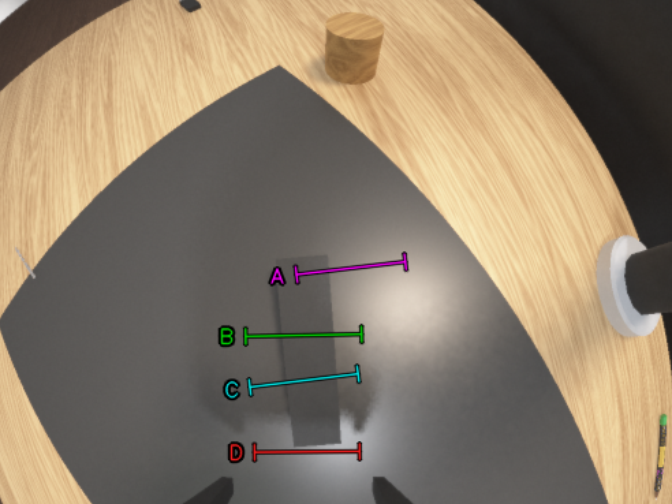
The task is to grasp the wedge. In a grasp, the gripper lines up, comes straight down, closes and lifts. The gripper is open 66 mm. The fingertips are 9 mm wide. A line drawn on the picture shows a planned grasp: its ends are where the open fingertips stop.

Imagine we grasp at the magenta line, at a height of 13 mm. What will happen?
A finger hits the wedge on the way in.
